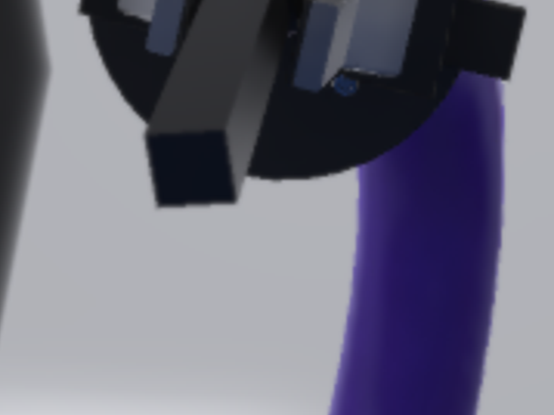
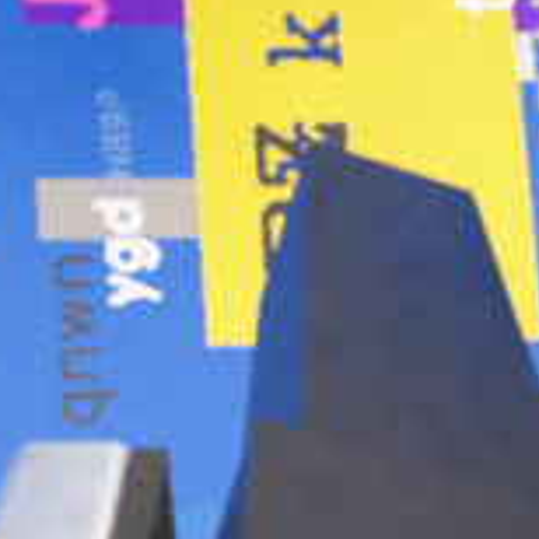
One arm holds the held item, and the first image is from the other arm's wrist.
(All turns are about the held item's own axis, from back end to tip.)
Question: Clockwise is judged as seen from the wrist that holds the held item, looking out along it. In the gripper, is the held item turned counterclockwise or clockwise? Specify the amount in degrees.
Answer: Clockwise, 18°
